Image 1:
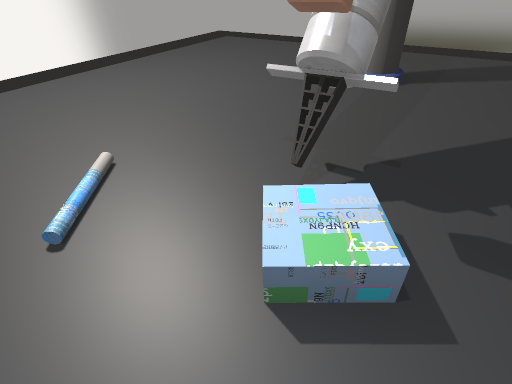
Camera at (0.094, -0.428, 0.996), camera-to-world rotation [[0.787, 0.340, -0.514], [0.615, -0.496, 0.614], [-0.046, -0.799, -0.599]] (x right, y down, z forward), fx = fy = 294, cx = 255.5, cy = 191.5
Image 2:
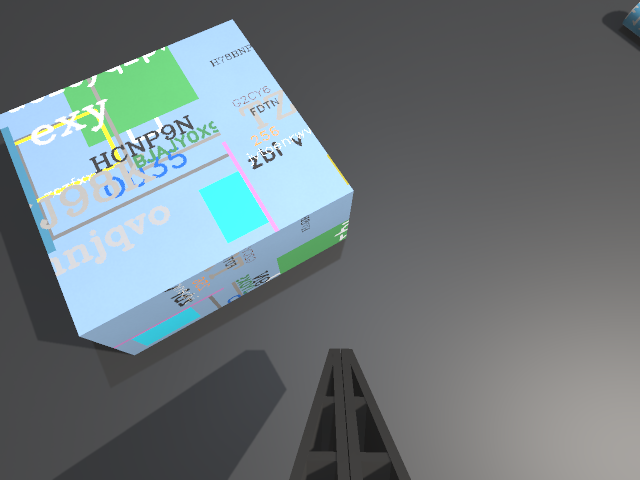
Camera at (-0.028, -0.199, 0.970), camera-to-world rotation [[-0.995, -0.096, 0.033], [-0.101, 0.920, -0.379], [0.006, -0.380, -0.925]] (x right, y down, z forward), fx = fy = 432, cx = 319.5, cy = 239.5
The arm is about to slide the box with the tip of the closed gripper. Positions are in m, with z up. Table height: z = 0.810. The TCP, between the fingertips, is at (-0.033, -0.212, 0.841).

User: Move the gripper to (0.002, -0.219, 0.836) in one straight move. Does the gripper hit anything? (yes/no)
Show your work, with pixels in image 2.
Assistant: Path of the gripper's tip: (339, 371) to (226, 338)
Height above the table: 0.031 m to 0.026 m
Nothing is in the way.
Answer: no

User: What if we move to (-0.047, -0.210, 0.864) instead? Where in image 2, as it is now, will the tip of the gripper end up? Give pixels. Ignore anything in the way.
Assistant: (405, 378)

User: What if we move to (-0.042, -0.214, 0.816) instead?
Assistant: (363, 375)

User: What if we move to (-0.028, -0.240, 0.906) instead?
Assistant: (346, 163)

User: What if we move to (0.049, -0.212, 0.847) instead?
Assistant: (47, 338)
